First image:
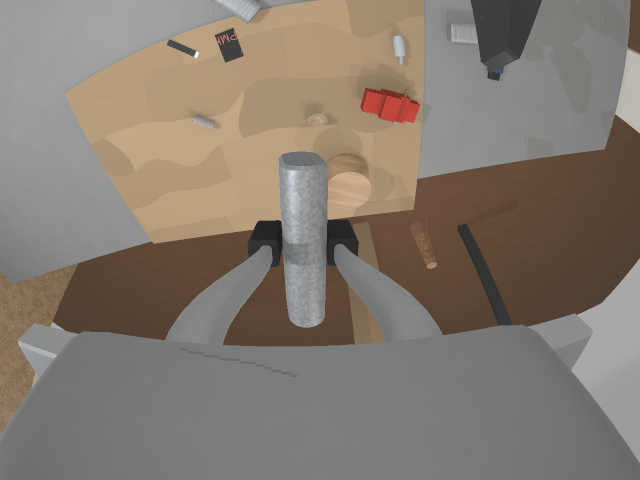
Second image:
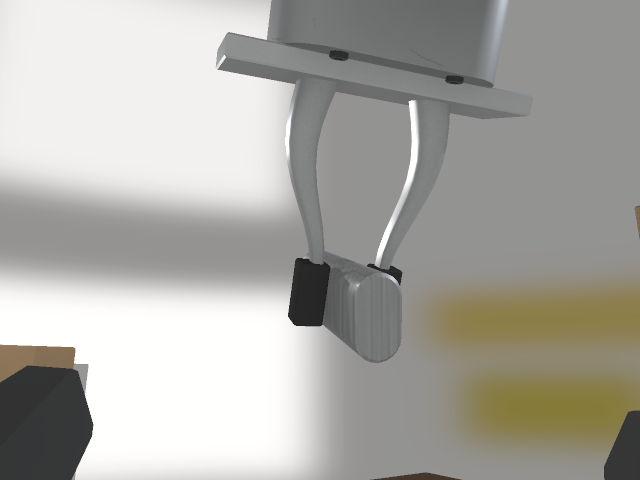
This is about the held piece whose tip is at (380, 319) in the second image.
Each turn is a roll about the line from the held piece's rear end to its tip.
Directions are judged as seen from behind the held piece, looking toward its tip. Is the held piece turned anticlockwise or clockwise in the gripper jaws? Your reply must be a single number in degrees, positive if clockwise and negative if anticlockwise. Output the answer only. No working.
7.5
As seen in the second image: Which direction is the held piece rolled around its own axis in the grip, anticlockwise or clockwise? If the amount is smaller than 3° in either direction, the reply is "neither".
Anticlockwise
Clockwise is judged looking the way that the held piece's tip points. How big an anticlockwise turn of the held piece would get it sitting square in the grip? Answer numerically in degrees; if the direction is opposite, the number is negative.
7.5
